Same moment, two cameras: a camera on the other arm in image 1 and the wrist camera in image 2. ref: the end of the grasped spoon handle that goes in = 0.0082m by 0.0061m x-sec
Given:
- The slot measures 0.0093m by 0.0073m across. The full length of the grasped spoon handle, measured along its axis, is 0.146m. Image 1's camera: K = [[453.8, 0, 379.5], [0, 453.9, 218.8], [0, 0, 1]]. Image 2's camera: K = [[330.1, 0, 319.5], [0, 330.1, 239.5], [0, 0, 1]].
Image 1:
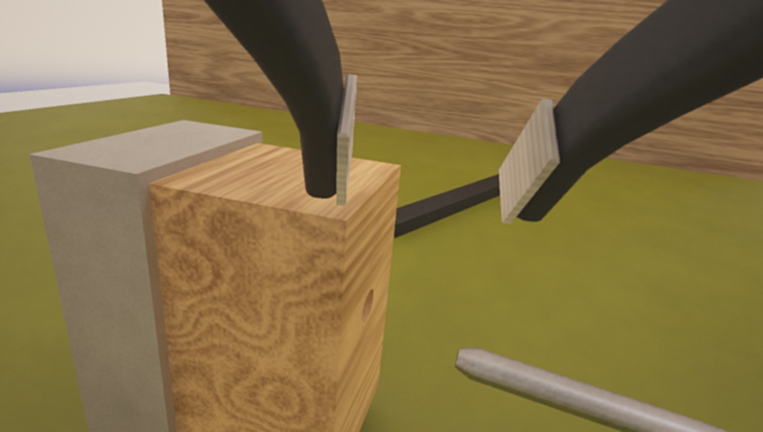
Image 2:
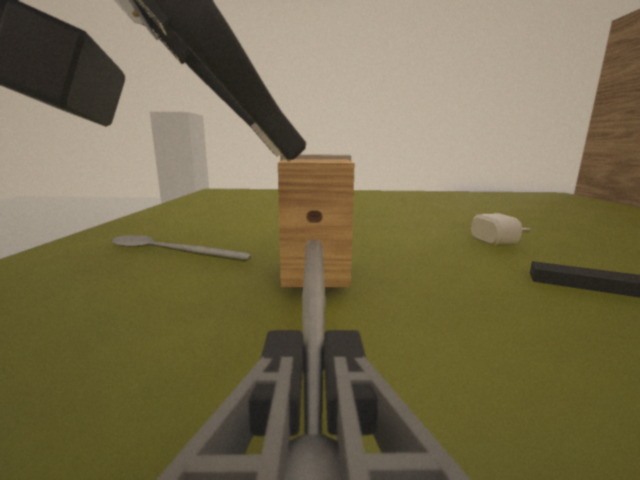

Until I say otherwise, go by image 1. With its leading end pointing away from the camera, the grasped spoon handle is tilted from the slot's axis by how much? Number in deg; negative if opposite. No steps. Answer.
-3
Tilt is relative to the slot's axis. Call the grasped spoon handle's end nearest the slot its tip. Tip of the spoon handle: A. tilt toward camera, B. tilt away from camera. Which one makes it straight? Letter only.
B
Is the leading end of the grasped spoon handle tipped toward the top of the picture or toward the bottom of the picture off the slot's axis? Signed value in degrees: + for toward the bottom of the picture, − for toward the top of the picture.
-5
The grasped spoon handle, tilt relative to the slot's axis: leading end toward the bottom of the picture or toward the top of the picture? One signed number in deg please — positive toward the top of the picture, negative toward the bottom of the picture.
5
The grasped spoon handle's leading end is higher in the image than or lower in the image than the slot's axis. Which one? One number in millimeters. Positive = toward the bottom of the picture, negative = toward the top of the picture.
7
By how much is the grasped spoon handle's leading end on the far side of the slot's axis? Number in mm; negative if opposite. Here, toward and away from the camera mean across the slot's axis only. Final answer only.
5
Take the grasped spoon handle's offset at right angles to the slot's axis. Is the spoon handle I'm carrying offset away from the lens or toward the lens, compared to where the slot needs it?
It's offset away from the lens.
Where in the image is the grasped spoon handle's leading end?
[456, 357]
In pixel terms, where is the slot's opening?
[367, 305]
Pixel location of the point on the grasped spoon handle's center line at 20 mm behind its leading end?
[543, 386]
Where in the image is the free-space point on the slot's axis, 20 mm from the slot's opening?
[451, 325]
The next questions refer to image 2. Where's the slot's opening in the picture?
[314, 216]
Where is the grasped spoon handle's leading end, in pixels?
[314, 242]
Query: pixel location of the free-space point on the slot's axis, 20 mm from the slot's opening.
[314, 225]
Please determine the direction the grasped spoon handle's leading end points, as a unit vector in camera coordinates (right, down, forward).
[-0.01, -0.38, 0.93]
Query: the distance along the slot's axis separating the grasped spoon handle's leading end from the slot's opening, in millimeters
23 mm
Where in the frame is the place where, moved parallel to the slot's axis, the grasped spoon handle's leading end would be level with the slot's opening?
[314, 231]
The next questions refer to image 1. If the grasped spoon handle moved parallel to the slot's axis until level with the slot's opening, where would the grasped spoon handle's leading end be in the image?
[365, 335]
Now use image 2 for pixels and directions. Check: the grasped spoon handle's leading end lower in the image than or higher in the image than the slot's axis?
Lower
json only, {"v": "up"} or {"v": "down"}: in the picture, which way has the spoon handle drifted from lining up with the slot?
{"v": "down"}
